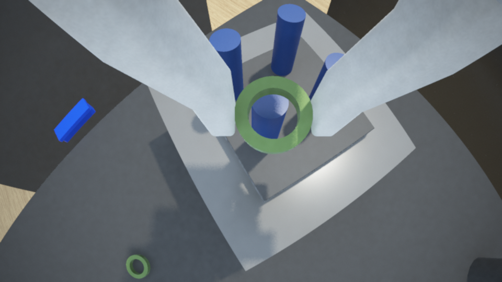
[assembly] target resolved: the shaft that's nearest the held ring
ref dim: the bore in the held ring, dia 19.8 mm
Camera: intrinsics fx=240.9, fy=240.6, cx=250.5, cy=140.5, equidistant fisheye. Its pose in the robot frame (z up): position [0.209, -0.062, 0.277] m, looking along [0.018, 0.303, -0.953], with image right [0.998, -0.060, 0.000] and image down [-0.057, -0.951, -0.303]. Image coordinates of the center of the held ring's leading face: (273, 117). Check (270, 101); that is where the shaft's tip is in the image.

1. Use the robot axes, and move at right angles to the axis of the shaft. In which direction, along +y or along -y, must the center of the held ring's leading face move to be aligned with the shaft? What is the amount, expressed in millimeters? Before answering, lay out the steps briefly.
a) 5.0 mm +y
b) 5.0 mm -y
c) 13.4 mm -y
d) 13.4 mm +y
Move right ≈ -2.6 mm, along [0.97, -0.26, 0.00]
Move to the far side ≈ 13.1 mm, along [0.26, 0.97, 0.00]
y: -2.6 × -0.26 + 13.1 × 0.97 = 13.4 mm
So: d
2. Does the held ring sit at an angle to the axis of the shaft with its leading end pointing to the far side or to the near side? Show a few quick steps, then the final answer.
Leading end at (273, 117)
10 mm back along its center line: (274, 111)
If it were straight, that would be at (275, 106)
The difference has a component of 4.5 px to the near side
At about 2.46 px/mm, that's 4.5 / 2.46 = 1.8 mm
Its top leans asin(1.8 / 10) = 10° that way, so its leading end points to the far side
So: Far side
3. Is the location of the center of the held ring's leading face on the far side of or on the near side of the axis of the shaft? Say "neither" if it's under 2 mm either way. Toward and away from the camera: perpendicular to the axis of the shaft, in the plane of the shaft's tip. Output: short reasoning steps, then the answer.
Leading end at (273, 117), shaft at (270, 101)
Gap along the axis ≈ 12.1 mm
Pushed straight on, it lands at (270, 128)
Its miss has a component of 25.9 px to the near side
Scale that way ≈ 1.97 px/mm
Offset = 25.9 / 1.97 = 13.1 mm
So: Near side
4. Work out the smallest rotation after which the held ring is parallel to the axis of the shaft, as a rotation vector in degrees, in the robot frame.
[-10, 4, 0]
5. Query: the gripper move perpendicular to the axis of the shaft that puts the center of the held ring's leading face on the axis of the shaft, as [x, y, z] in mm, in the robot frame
[0.9, 13.3, 0.0]
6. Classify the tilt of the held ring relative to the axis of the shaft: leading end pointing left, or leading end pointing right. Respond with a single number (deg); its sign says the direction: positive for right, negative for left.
+2
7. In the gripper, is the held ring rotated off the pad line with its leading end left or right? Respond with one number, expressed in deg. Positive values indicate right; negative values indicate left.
+4
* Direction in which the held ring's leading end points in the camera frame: [0.06, 0.13, 0.99]
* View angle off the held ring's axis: 13 degrees
